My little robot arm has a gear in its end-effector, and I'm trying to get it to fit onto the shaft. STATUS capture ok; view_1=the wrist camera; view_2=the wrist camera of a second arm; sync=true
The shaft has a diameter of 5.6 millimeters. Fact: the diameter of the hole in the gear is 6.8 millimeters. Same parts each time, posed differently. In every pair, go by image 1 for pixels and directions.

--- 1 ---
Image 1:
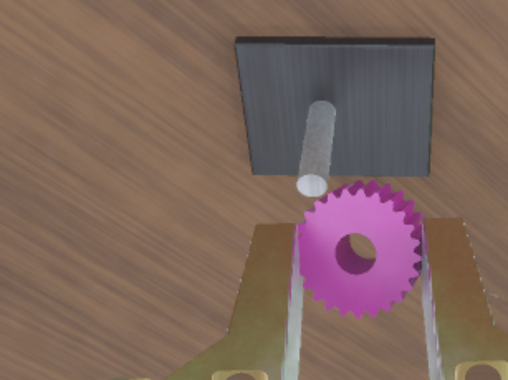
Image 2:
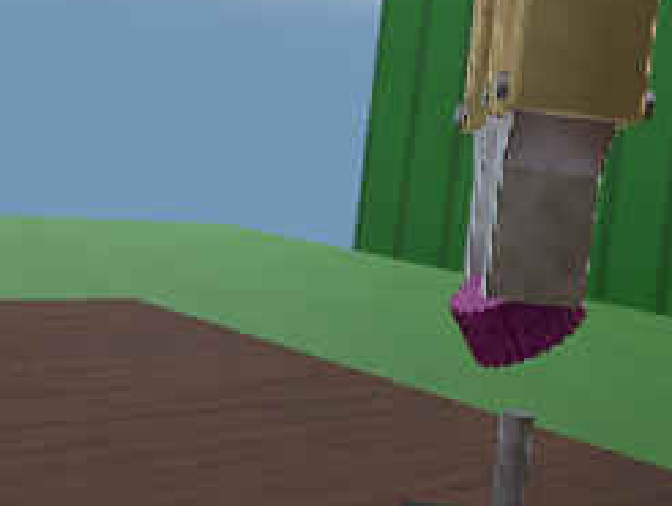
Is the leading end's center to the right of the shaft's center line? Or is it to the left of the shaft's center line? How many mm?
11 mm right
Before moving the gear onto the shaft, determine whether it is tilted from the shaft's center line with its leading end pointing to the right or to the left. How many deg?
13° right
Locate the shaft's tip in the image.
(312, 185)
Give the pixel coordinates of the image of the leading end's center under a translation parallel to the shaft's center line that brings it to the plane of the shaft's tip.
(371, 195)

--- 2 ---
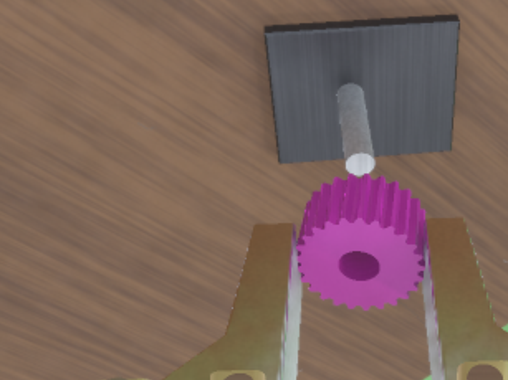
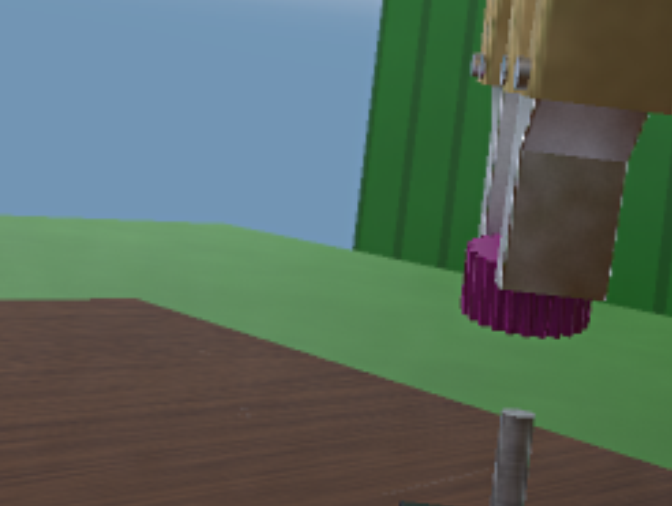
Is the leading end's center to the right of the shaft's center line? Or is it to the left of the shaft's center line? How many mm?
0 mm
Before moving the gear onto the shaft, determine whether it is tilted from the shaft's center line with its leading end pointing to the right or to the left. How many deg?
11° right
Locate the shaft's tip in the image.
(360, 164)
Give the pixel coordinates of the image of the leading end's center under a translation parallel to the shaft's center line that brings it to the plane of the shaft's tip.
(357, 160)

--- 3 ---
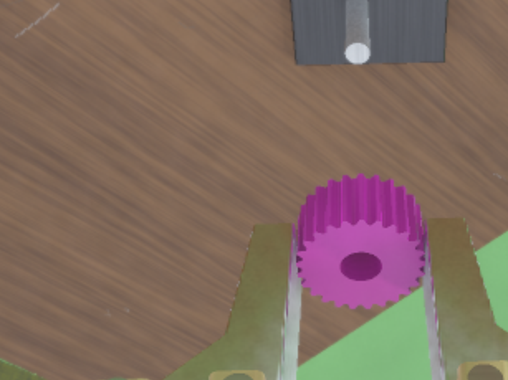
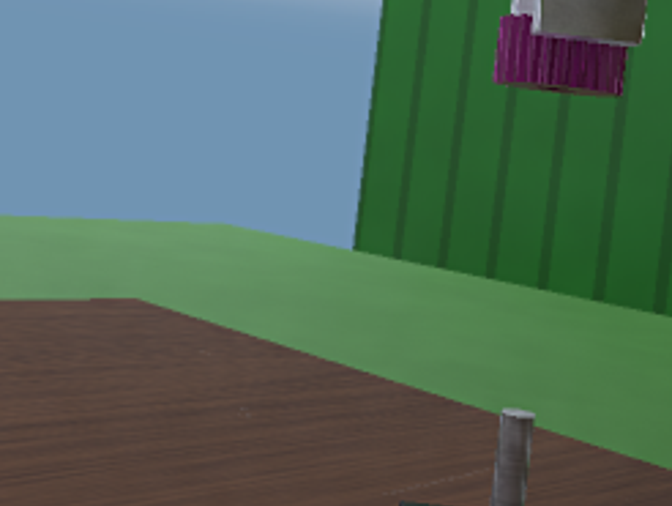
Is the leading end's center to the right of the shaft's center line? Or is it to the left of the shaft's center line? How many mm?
0 mm
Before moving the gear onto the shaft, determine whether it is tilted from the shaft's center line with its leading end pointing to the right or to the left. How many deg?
0°
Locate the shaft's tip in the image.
(357, 53)
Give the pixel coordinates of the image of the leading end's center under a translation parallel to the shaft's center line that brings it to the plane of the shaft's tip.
(357, 53)

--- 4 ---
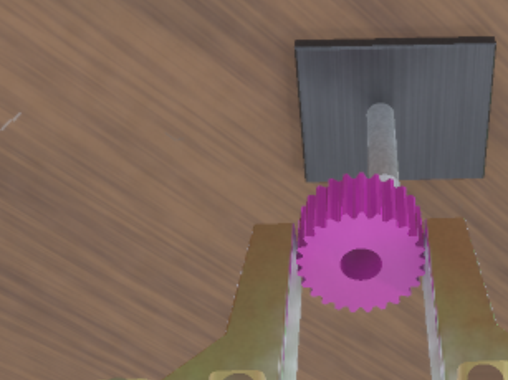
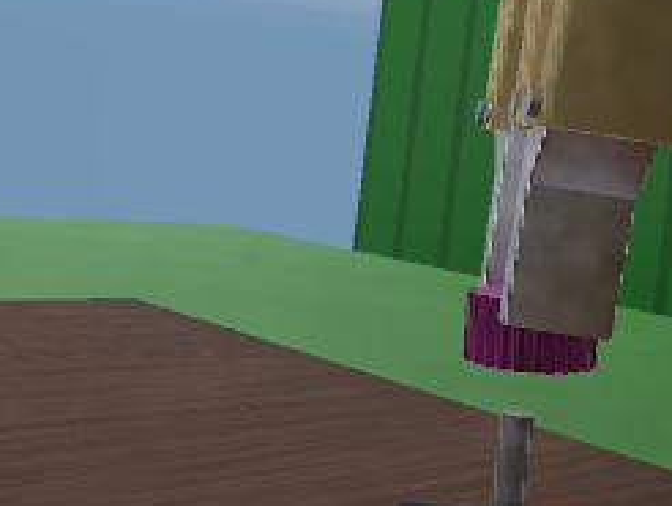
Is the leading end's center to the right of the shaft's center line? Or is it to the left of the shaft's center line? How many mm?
4 mm left
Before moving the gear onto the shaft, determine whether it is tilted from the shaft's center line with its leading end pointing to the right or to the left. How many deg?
0°
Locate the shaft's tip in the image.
(384, 186)
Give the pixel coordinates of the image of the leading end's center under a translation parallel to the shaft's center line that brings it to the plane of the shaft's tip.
(360, 187)

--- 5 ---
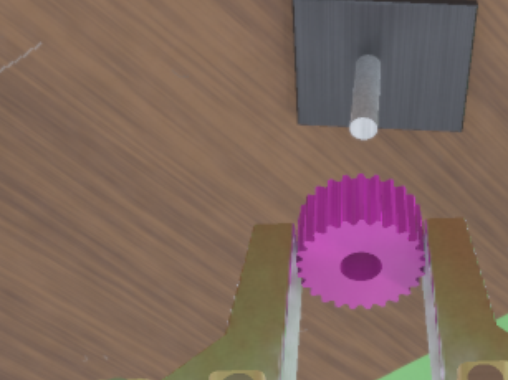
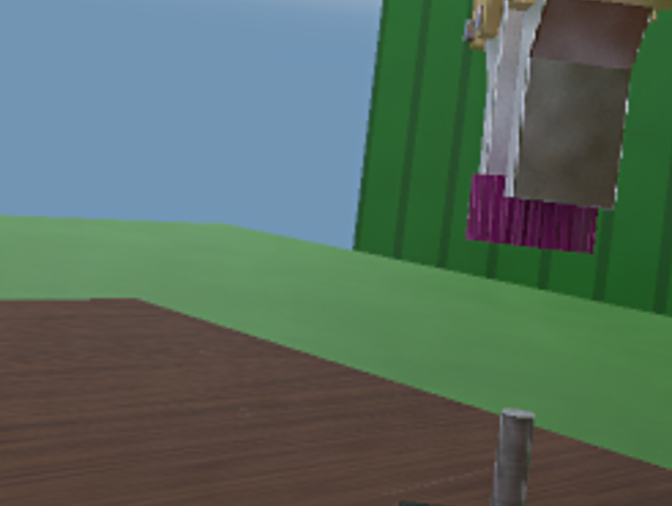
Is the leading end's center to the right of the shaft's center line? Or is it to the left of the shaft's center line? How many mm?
1 mm right
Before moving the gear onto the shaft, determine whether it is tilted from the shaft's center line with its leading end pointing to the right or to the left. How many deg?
4° left
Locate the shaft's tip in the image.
(363, 128)
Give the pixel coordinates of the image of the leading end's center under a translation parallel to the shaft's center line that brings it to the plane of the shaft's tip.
(367, 123)
